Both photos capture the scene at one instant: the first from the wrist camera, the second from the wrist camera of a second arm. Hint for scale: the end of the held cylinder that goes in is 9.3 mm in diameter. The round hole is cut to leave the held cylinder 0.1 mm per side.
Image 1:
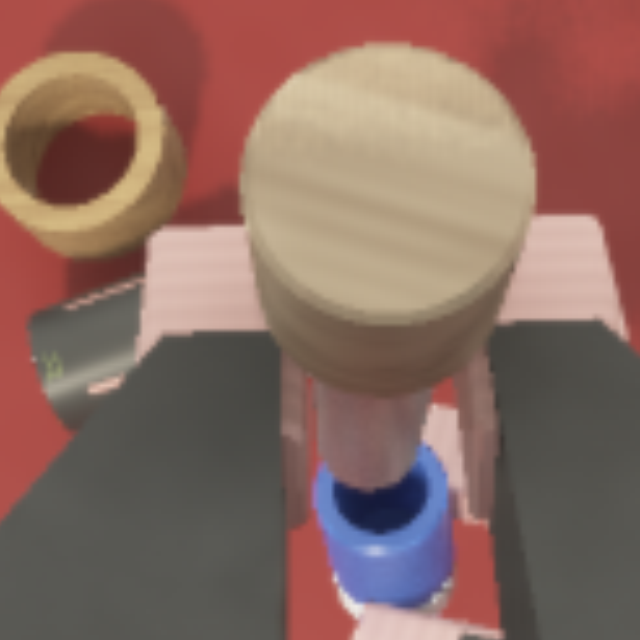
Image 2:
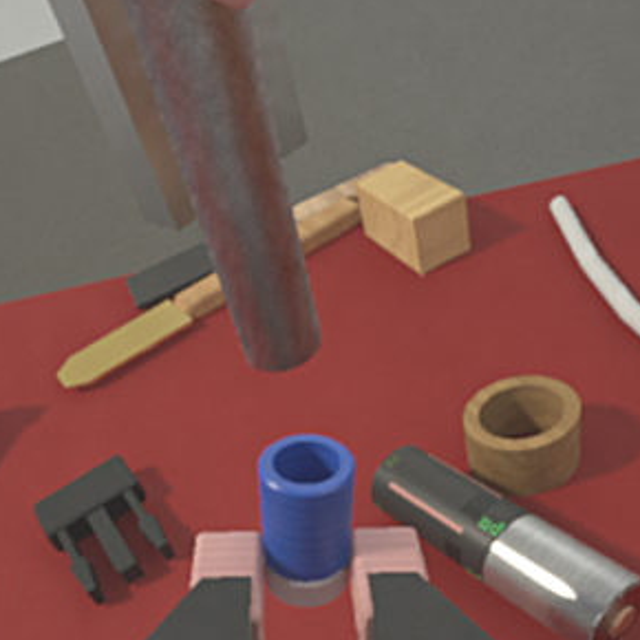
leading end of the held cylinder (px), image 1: (368, 436)
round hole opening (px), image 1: (381, 488)
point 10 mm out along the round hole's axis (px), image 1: (373, 445)
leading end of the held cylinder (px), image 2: (282, 344)
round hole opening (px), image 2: (306, 462)
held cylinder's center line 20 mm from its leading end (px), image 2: (234, 176)
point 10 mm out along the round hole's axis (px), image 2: (306, 400)
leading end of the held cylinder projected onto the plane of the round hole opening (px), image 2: (285, 467)
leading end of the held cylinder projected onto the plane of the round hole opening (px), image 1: (383, 517)

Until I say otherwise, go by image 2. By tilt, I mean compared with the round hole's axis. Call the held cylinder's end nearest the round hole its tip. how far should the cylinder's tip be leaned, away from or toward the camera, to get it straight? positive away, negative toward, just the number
-10°

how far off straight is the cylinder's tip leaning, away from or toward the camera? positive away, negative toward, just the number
+10°

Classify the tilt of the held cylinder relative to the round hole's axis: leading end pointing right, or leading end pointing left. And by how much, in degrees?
12° right

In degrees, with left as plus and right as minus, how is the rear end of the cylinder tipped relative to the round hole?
+12°

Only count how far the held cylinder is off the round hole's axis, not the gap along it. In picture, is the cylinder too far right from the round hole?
No

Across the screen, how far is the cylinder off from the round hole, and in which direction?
3 mm to the left
